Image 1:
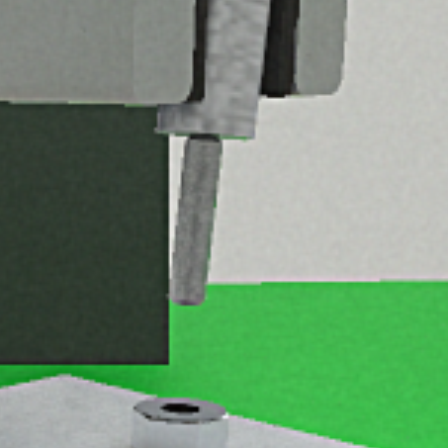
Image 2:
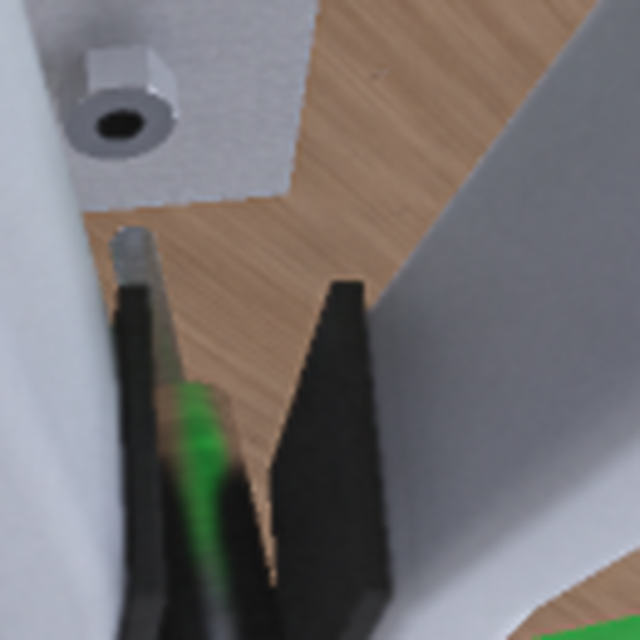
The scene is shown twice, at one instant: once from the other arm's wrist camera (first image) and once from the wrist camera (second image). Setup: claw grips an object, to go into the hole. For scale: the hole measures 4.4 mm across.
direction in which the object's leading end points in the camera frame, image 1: [-0.08, 0.98, 0.16]
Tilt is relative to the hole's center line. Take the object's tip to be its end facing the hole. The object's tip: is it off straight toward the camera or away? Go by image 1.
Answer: Toward, by 5°.
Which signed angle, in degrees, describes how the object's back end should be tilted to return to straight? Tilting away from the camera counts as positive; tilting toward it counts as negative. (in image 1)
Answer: -5°
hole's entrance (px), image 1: (180, 408)
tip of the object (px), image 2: (130, 235)
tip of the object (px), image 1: (185, 304)
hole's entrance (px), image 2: (120, 125)
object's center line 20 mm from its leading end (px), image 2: (173, 436)
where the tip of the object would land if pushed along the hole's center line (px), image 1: (179, 408)
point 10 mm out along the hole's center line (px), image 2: (128, 219)
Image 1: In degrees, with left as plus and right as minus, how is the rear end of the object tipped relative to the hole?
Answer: -3°
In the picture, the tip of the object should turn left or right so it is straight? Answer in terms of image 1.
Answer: right
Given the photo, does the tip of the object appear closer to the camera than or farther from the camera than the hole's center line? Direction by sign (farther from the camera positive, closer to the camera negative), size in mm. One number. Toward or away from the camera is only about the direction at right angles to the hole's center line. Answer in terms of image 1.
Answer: 0.1
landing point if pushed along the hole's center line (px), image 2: (120, 124)
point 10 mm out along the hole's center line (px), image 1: (185, 319)
